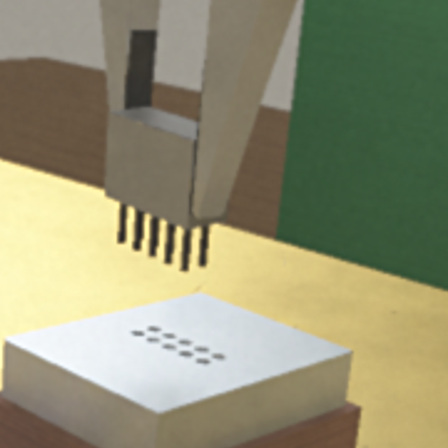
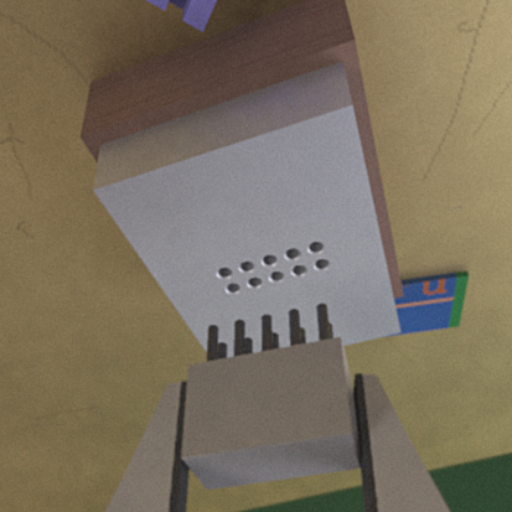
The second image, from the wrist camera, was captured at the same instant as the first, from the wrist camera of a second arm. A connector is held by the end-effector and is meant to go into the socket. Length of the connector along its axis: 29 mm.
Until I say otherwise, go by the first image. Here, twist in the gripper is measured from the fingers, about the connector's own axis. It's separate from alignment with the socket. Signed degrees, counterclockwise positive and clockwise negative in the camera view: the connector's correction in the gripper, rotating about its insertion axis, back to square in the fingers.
-11°
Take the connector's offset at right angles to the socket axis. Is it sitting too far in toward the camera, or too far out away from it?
Too far in toward the camera
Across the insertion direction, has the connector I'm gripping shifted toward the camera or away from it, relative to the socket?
It has shifted toward the camera.
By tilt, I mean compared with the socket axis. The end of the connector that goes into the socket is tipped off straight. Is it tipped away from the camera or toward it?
away
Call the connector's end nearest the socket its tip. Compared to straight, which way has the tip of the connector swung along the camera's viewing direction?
Away from the camera
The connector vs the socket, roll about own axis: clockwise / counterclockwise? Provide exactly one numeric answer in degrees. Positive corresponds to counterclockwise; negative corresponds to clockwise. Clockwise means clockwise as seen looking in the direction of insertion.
-3
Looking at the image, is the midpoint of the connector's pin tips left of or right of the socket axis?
left
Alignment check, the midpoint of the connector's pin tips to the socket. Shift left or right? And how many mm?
5 mm right
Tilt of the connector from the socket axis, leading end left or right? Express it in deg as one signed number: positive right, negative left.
1
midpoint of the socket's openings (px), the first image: (177, 344)
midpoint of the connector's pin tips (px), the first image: (161, 254)
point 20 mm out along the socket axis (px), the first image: (186, 258)
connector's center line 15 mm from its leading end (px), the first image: (165, 186)
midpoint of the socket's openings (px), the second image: (273, 269)
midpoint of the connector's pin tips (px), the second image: (270, 327)
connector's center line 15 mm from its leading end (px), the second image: (271, 392)
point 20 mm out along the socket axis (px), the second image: (278, 342)
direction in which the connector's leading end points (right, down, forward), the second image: [-0.02, -0.82, 0.57]
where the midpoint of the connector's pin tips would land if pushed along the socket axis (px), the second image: (264, 243)
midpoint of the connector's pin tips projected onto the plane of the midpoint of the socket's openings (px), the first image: (152, 350)
